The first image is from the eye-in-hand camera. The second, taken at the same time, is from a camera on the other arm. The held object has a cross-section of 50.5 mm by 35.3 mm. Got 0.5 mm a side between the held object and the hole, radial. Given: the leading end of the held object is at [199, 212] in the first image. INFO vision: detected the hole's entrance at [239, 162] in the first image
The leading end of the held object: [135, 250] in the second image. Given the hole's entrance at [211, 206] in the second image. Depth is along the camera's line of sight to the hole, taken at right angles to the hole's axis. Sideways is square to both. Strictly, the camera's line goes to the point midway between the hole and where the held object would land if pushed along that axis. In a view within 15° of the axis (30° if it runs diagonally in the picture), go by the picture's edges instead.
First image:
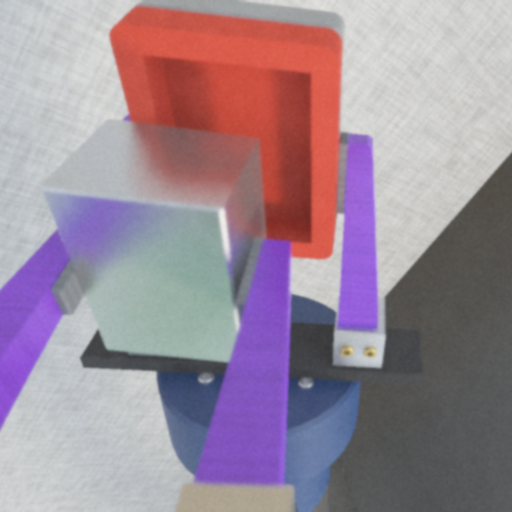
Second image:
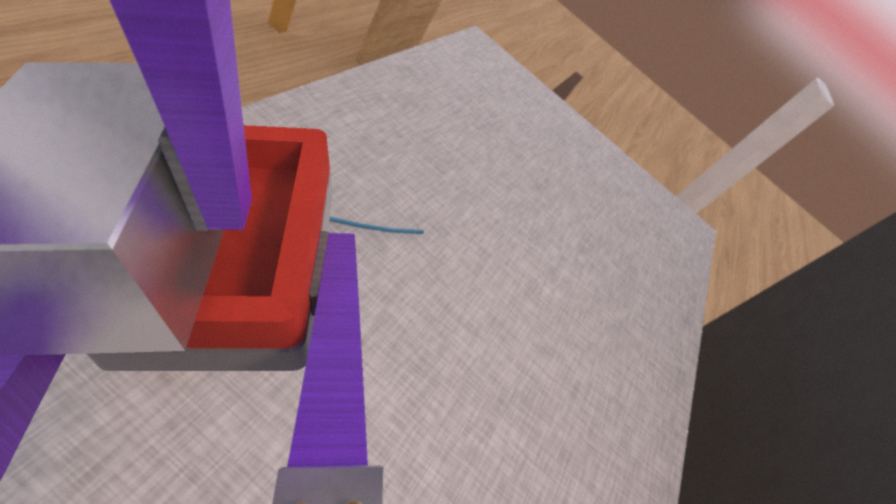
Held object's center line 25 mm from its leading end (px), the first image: [164, 275]
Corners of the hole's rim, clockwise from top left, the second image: [164, 135], [303, 142], [270, 296], [87, 293]
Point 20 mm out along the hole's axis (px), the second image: [186, 139]
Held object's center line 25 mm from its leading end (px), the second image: [74, 158]
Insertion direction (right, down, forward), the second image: [-0.10, 0.63, 0.77]
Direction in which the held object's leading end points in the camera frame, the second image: [-0.03, 0.65, 0.76]
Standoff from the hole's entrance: 1.8 mm
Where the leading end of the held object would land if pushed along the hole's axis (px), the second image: [138, 256]
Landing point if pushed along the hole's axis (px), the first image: [201, 207]
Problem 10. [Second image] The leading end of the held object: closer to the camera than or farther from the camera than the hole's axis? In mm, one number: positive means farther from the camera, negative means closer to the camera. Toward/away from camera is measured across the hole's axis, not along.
-7.3
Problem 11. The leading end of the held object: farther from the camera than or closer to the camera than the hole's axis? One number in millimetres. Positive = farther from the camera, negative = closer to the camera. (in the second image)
-7.3
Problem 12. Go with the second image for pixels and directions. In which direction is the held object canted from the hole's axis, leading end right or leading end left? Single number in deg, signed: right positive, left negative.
2
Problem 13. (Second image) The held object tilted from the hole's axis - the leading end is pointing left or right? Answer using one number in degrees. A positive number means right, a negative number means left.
2
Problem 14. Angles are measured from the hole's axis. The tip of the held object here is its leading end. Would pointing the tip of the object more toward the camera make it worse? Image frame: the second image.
Yes
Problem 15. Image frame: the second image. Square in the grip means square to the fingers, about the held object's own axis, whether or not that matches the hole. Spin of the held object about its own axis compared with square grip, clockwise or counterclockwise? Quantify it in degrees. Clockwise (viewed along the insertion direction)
0 deg
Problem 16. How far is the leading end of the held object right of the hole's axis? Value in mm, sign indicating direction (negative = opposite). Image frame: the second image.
-18.0
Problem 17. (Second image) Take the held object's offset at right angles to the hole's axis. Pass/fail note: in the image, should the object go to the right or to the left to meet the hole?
To the right
